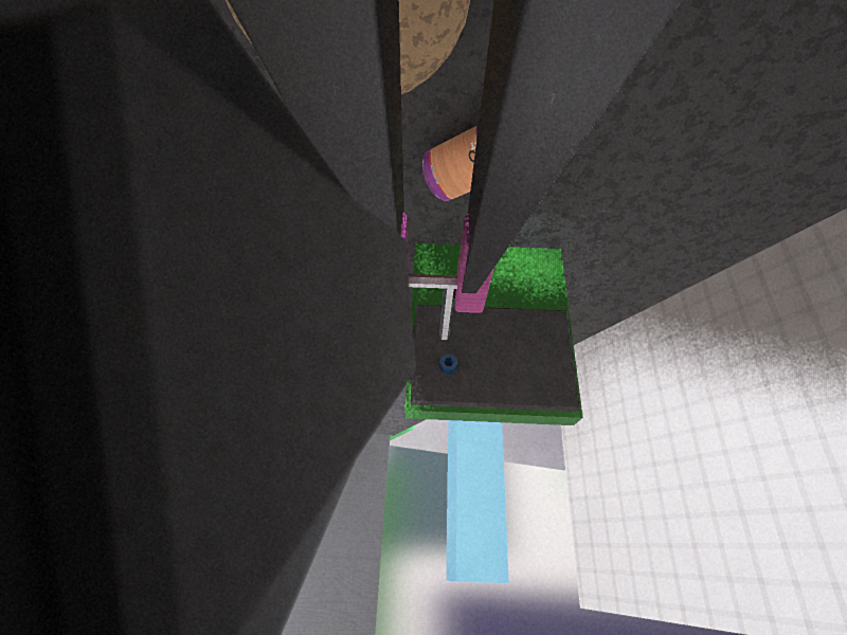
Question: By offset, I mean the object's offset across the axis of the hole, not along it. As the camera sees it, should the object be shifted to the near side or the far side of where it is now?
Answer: the far side

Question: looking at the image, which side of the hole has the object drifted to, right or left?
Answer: left
